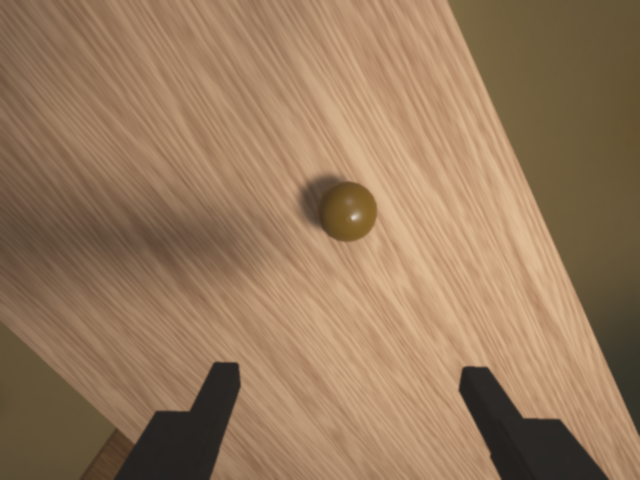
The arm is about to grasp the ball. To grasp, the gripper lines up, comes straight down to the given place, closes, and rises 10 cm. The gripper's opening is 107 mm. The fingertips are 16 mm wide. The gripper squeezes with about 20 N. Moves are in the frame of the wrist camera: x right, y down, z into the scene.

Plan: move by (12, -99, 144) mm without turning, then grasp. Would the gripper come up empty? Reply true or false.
false

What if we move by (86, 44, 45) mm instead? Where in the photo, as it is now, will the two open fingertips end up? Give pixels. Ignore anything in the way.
(393, 412) and (563, 415)

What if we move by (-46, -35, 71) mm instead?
(202, 283) and (350, 285)

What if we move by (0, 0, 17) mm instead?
(248, 359) and (444, 363)

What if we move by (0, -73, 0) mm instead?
(241, 226) and (458, 228)
